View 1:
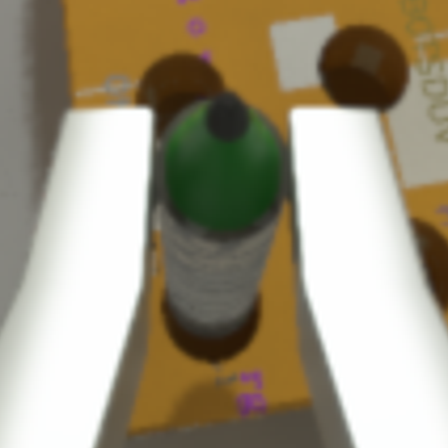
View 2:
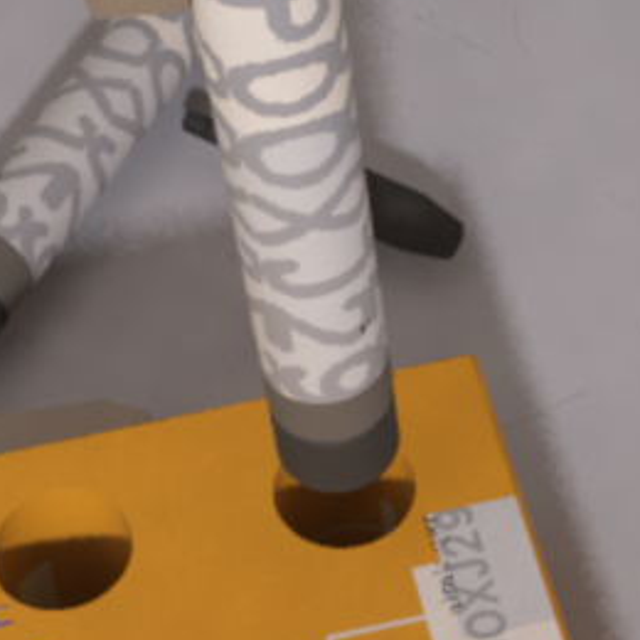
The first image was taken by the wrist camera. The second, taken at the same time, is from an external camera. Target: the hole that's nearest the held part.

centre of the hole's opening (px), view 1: (211, 305)
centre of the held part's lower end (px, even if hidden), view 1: (210, 287)
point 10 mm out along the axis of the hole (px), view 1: (211, 299)
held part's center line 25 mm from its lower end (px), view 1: (213, 261)
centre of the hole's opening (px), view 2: (344, 488)
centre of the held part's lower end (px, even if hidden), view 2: (338, 444)
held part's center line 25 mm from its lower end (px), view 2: (317, 313)
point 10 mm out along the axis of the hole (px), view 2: (338, 436)
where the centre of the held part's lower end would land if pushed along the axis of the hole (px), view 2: (345, 499)
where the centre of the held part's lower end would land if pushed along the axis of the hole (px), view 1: (211, 294)

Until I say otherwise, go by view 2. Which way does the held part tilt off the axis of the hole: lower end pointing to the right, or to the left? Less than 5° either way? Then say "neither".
neither

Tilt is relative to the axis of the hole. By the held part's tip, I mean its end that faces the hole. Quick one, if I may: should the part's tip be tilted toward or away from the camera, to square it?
Toward

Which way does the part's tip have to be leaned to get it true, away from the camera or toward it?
Toward

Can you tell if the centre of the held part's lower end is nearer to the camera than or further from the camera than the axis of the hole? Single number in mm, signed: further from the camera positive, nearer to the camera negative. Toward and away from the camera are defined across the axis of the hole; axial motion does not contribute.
-1.6

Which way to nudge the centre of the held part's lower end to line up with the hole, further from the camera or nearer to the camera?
further

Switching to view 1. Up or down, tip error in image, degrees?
Down 2°
